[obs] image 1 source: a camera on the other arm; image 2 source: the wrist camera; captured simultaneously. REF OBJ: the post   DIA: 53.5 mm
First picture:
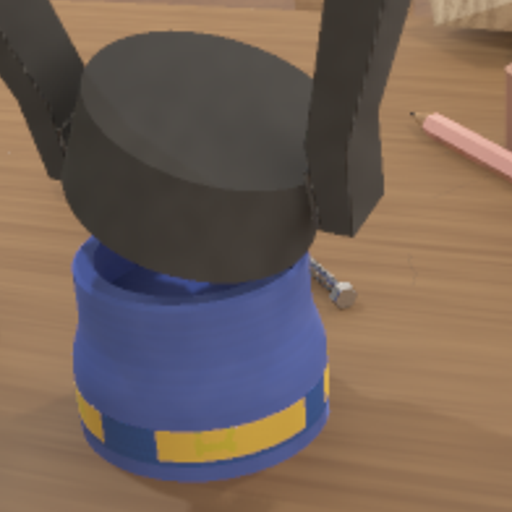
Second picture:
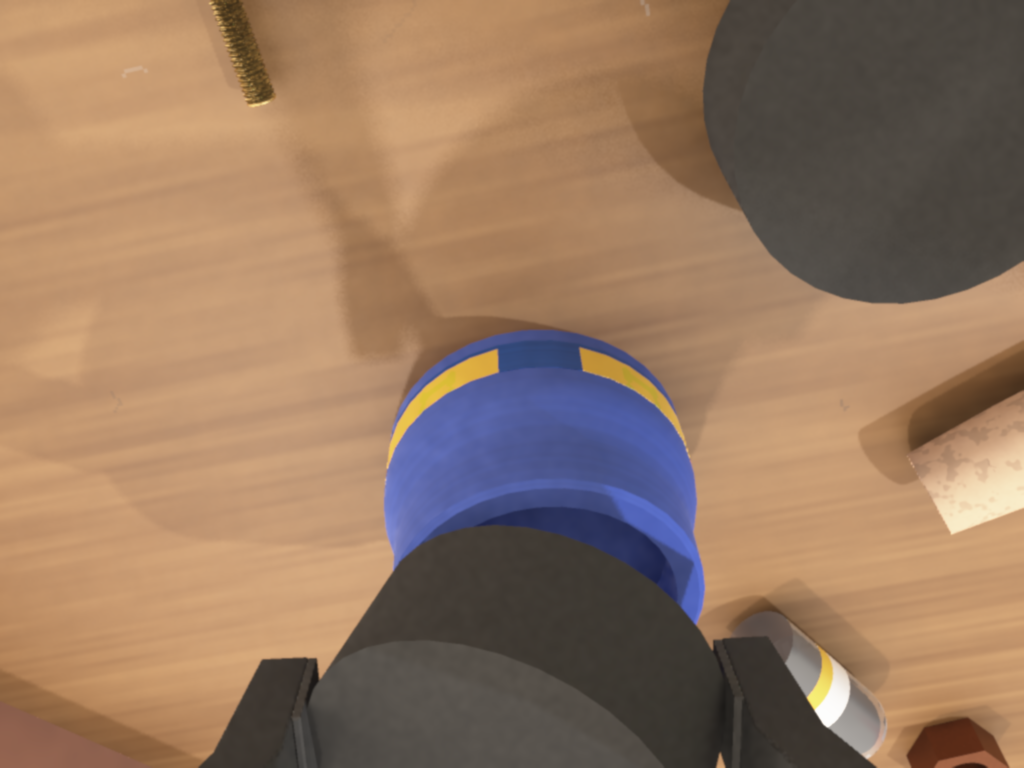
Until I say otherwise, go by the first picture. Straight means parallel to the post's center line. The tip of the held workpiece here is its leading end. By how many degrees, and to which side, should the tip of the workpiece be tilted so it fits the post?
16° to the right
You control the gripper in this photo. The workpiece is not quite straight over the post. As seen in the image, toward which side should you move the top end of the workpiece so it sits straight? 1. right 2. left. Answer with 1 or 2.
2
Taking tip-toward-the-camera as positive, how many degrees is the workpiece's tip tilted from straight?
-14 degrees
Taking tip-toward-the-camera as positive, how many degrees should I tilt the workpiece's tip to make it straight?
14 degrees
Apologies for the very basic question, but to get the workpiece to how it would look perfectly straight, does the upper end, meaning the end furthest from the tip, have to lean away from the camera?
Yes
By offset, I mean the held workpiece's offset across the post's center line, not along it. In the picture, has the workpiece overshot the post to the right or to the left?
It has overshot to the right.
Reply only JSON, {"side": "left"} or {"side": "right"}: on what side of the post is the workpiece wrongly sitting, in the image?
{"side": "right"}
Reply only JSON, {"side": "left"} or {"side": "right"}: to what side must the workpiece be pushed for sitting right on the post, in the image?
{"side": "left"}
